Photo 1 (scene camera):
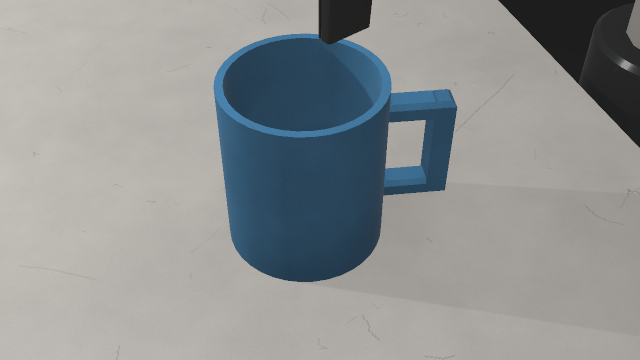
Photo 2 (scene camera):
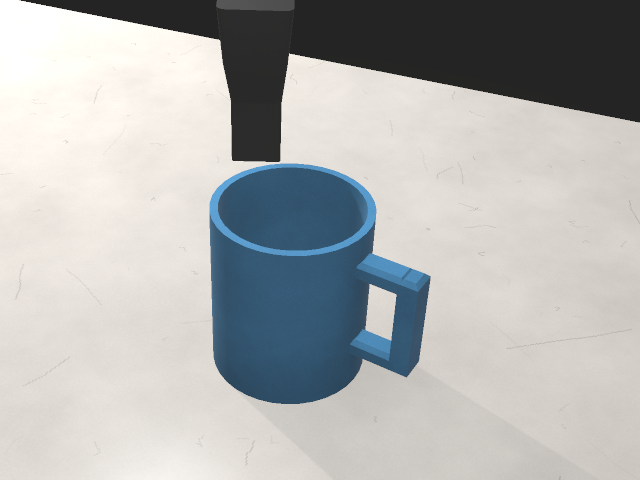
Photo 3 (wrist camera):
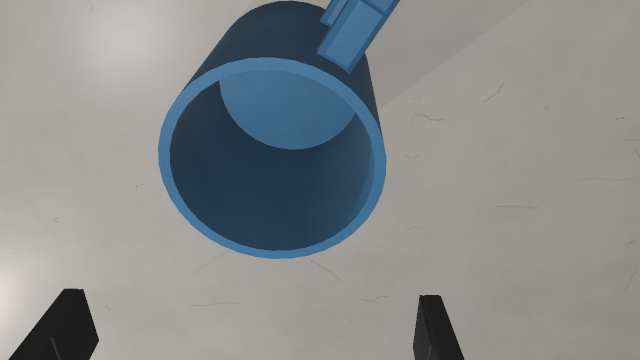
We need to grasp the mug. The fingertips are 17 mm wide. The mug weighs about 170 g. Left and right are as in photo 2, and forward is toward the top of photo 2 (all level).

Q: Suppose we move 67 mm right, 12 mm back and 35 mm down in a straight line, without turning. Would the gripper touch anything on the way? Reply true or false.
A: false
